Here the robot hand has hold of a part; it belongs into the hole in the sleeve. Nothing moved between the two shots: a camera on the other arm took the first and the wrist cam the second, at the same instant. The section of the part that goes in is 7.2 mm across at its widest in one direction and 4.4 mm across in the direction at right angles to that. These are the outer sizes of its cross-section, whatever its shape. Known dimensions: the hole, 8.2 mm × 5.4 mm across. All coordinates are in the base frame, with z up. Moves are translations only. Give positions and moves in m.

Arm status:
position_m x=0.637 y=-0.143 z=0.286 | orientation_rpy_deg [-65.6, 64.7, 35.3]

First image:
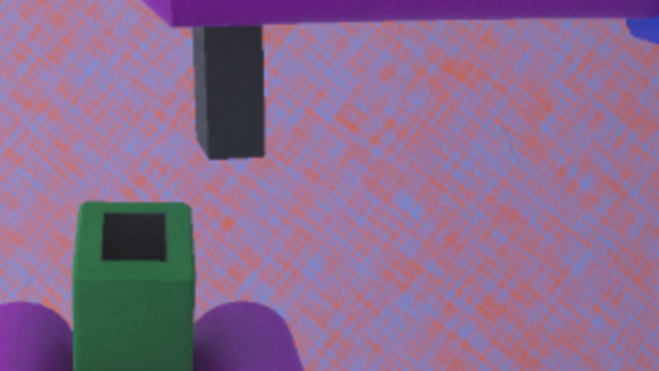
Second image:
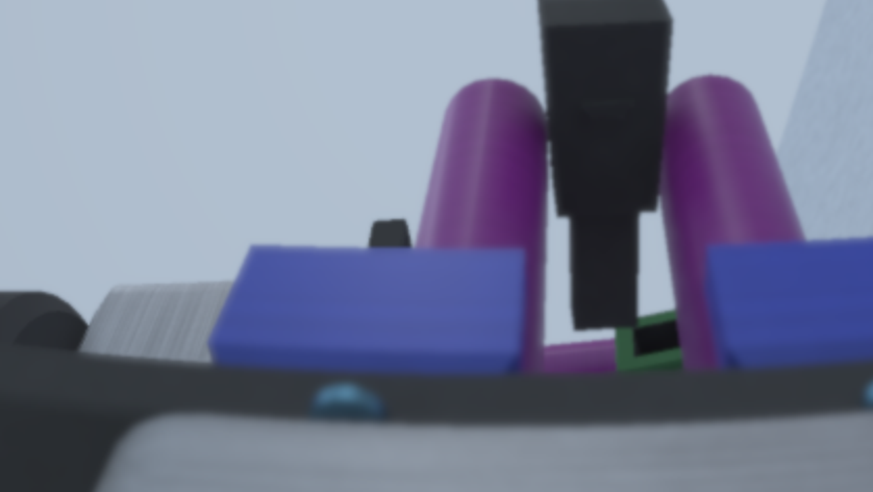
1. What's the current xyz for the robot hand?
x=0.637 y=-0.143 z=0.286

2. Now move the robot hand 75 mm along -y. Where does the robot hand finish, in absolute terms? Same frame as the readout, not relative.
x=0.637 y=-0.218 z=0.286

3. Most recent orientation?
[-65.6, 64.7, 35.3]
